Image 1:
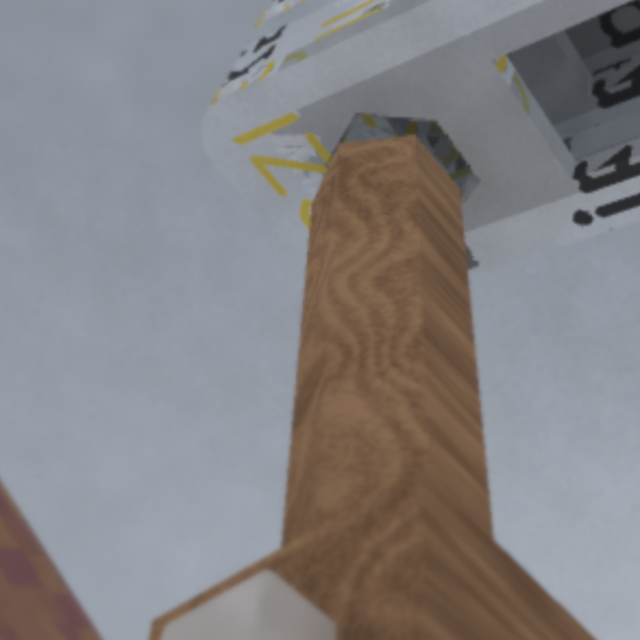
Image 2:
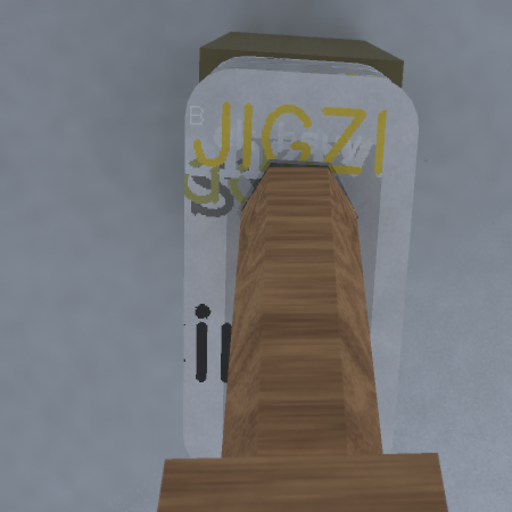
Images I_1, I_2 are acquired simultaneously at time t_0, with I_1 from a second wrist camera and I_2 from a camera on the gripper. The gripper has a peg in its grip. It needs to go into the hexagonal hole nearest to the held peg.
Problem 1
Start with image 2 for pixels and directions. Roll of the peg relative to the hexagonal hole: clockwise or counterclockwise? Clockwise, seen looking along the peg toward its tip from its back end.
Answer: Counterclockwise

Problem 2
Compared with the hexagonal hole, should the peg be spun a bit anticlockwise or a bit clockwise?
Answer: clockwise

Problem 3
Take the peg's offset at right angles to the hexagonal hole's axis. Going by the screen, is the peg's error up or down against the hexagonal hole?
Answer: The error is up on the screen.

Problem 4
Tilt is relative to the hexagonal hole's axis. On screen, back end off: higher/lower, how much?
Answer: Lower, 18°

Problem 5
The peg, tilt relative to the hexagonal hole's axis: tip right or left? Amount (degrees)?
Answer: 0°

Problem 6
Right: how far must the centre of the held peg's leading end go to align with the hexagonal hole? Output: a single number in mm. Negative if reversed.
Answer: -0.2
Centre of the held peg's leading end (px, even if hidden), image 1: (385, 194)
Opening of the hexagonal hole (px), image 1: (401, 173)
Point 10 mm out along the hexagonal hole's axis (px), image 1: (384, 218)
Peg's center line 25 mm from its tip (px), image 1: (386, 296)
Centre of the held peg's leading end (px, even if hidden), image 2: (299, 210)
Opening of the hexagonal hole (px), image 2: (297, 213)
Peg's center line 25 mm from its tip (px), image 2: (300, 287)
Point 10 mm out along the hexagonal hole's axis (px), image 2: (298, 225)
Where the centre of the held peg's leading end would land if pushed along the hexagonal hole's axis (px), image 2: (298, 206)
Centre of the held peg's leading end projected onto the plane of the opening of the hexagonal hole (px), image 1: (392, 175)
